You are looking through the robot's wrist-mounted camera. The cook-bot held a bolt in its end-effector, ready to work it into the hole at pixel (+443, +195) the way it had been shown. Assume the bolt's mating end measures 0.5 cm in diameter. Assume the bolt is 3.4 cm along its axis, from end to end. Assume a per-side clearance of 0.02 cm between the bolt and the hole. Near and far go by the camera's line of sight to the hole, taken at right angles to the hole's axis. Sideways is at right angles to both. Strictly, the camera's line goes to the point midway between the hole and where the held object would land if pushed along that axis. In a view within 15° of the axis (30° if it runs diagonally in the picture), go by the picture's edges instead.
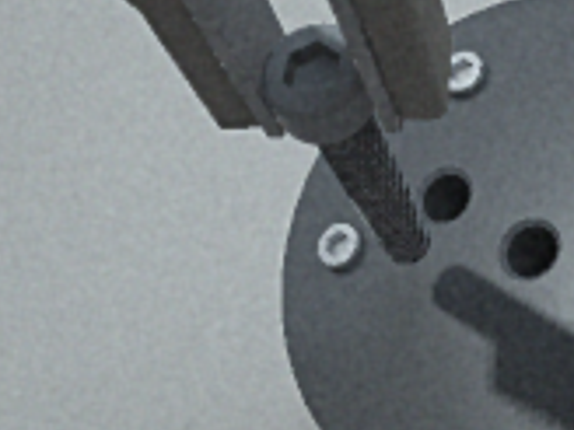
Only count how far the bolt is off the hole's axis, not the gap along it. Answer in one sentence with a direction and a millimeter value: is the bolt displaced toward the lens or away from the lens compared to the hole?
It is displaced 5.4 mm toward the lens.
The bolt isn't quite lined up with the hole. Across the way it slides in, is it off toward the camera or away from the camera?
toward
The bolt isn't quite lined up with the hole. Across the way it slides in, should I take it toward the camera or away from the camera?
away
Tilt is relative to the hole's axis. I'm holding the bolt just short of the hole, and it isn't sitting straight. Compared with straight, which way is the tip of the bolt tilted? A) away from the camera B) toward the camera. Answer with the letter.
A
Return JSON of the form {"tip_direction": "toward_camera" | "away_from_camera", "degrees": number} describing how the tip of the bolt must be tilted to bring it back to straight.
{"tip_direction": "toward_camera", "degrees": 12}
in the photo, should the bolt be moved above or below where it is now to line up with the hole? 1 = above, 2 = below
1
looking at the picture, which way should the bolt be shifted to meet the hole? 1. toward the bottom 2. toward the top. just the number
2
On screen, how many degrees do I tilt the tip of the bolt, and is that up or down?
9°, up
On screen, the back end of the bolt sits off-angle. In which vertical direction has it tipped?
Up
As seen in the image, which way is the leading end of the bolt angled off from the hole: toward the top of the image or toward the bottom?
bottom
